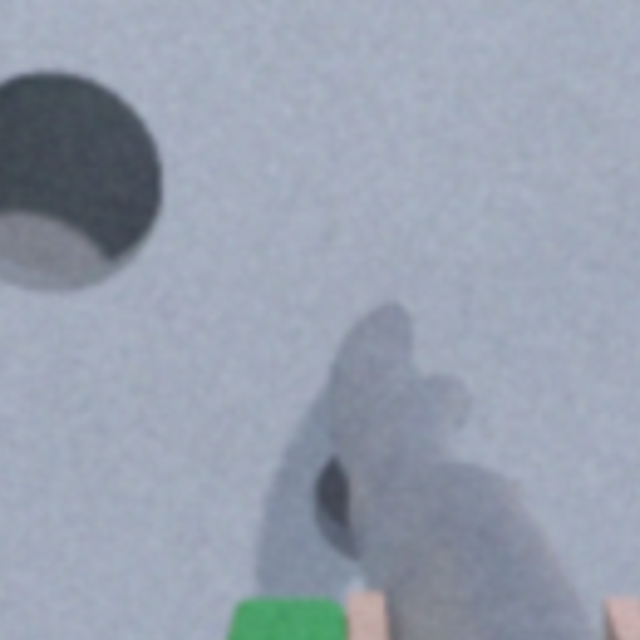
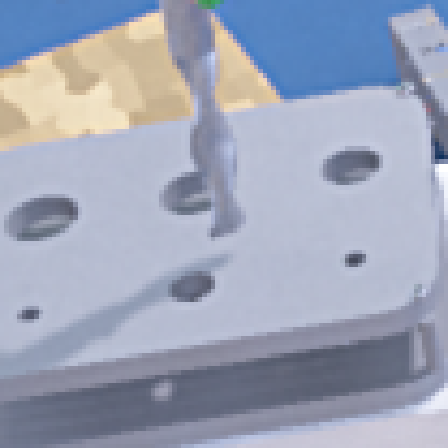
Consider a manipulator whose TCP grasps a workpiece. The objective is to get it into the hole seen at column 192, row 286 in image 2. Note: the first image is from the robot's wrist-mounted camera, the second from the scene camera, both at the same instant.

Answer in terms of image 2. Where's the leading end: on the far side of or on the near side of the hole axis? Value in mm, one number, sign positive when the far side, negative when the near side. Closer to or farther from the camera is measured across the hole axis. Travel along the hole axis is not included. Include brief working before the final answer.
Image 2: leading end at (227, 228), hole at (192, 286)
Image 1: leading end at (382, 366), hole at (377, 502)
Let g be the gap along the axis, d the offset away from image 2's camera, and s the offset to the right in image 2
s ≈ 13.3 mm
In image 2 it looks 12.5 mm out along the axis: 0.81 g + 0.58 d - 0.01 s = 12.5
In image 1 it looks -12.0 mm out along the axis: 0.34 g - 0.62 d - 0.71 s = -12.0
Solving: g = 9.1 mm, d = 9.1 mm
Answer: 9.1

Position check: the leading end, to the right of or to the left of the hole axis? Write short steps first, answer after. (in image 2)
Leading end at (227, 228), hole at (192, 286)
Gap along the axis ≈ 8.9 mm
Pushed straight in, it lands at (235, 254)
Its miss has a component of 50.2 px right
Scale that way ≈ 3.79 px/mm
Offset = 50.2 / 3.79 = 13.2 mm
Answer: Right
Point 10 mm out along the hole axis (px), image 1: (380, 539)
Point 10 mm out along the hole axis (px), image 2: (183, 257)
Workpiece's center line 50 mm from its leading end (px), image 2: (196, 68)
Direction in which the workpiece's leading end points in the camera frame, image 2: [0.04, 0.78, 0.62]
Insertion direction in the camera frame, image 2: [0.11, 0.76, 0.64]
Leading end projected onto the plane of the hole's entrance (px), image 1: (379, 340)
